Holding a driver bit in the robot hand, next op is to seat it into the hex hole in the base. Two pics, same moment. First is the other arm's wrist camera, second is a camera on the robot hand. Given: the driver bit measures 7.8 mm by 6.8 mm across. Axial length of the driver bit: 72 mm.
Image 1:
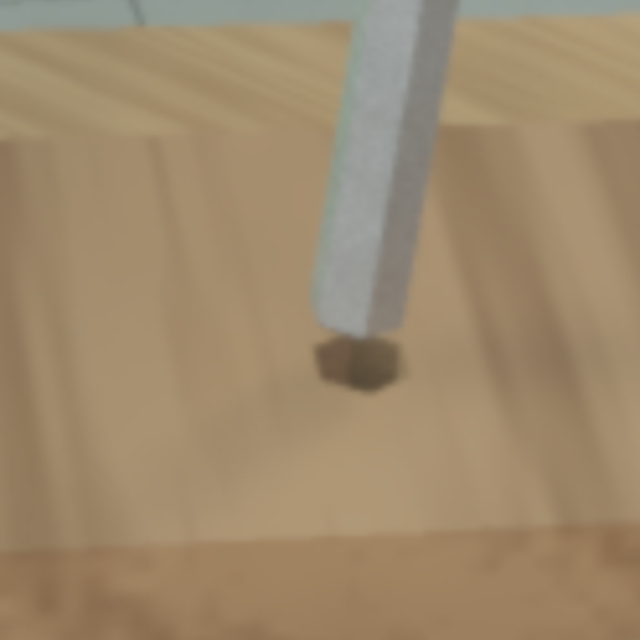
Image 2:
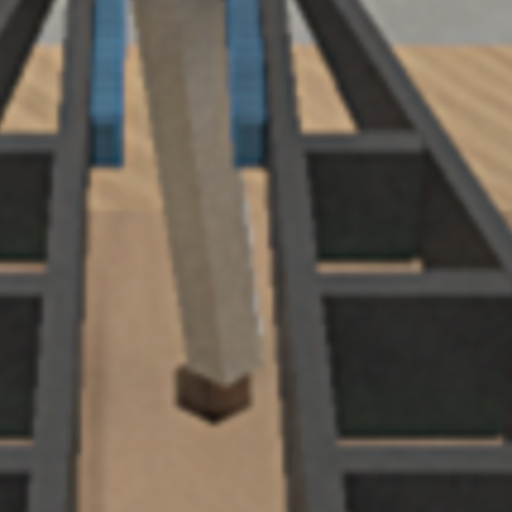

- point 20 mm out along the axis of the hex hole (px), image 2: (216, 245)
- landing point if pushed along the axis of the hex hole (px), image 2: (223, 382)
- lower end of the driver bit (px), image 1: (354, 318)
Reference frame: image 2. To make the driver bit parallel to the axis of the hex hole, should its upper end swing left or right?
right
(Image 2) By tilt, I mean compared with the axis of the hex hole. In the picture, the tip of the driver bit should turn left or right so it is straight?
left
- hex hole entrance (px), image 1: (361, 361)
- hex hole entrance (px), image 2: (213, 387)
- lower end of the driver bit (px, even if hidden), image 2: (224, 349)
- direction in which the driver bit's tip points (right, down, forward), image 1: [-0.14, 0.80, 0.58]
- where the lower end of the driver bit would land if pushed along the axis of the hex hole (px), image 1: (349, 366)
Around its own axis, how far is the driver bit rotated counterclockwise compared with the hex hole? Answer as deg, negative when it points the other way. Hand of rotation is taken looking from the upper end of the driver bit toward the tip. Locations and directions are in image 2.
0.0
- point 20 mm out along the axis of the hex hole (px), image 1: (381, 149)
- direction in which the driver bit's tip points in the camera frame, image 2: [0.09, 0.73, 0.68]
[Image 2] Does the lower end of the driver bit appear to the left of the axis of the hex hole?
no
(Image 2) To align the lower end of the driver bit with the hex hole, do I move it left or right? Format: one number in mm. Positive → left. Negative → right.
1.0
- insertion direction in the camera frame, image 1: [-0.06, 0.73, 0.68]
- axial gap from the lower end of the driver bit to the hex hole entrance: 4.8 mm
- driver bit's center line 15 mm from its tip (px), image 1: (383, 145)
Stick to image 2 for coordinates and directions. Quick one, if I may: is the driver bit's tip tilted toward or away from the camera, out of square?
Away
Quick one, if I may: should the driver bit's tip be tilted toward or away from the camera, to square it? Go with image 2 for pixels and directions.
Toward
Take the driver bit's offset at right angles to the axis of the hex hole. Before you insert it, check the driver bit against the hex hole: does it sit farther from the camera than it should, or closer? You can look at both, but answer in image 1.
Closer
